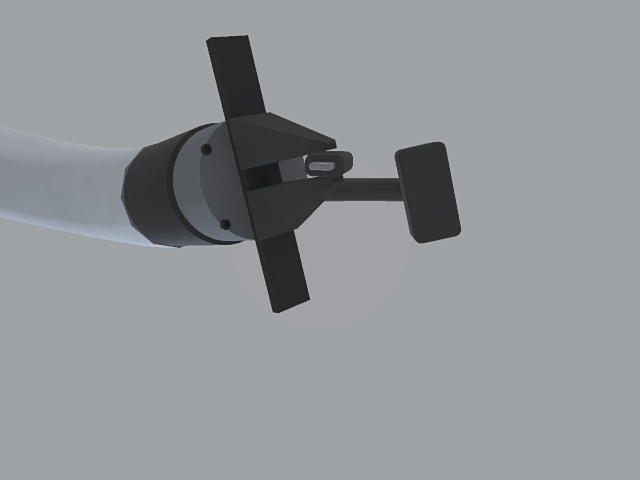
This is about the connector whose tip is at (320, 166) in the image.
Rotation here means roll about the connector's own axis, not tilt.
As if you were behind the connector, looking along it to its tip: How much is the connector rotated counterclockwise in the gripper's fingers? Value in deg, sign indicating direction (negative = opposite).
14
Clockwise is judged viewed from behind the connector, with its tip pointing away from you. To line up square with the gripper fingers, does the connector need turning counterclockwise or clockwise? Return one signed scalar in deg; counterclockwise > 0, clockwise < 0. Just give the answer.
-14
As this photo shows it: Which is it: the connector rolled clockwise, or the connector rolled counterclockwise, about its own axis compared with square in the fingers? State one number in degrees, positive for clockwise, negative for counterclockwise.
14
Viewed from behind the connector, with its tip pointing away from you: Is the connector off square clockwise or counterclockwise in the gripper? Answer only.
Counterclockwise
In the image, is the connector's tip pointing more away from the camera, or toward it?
Toward
